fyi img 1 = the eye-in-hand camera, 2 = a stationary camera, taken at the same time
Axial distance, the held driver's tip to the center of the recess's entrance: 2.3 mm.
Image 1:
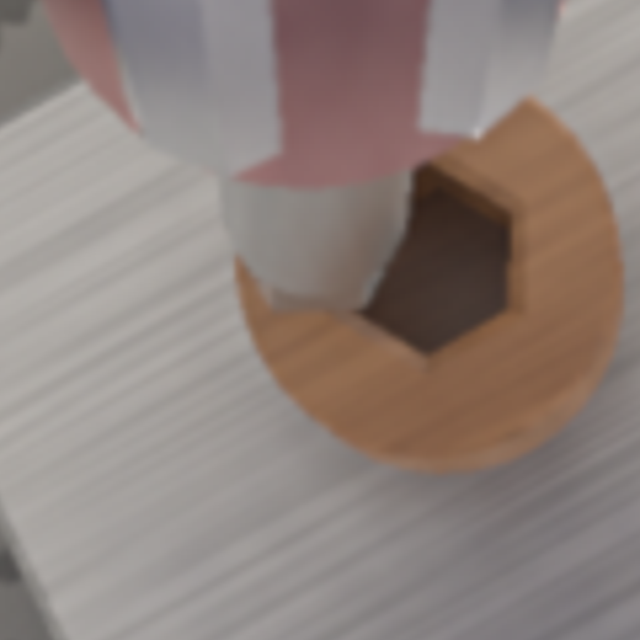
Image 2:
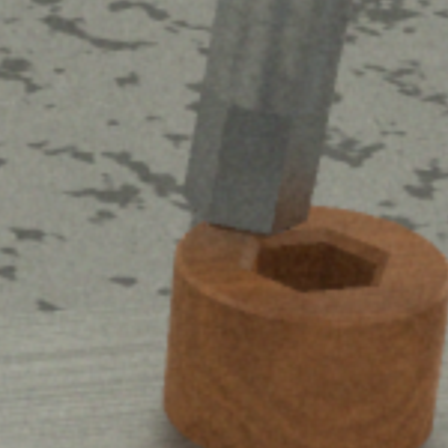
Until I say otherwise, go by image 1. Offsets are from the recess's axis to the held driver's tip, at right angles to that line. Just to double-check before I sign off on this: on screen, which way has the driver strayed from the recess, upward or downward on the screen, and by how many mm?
Upward, 1.1 mm

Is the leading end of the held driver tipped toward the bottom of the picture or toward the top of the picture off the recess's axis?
down

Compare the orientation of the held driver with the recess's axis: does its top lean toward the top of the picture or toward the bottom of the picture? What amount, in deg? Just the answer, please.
up, 2.5°

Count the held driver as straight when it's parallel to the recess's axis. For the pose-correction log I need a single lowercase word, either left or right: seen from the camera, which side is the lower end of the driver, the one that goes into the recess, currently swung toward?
left

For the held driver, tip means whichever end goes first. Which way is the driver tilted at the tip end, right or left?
Left
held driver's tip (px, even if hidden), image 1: [315, 233]
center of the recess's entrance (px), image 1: [426, 256]
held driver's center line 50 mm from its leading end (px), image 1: [307, 37]
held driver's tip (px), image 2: [243, 215]
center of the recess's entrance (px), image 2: [314, 259]
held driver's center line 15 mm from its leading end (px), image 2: [279, 25]
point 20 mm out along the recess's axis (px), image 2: [342, 3]
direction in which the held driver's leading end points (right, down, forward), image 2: [-0.14, 0.83, 0.55]
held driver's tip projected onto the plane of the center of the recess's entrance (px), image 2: [240, 243]
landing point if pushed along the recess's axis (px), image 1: [319, 238]

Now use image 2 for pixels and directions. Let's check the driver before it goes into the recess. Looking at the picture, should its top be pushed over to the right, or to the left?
Left

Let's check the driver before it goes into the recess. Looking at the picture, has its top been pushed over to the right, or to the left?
Right

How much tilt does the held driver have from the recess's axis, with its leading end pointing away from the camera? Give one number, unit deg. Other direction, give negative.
-2.0
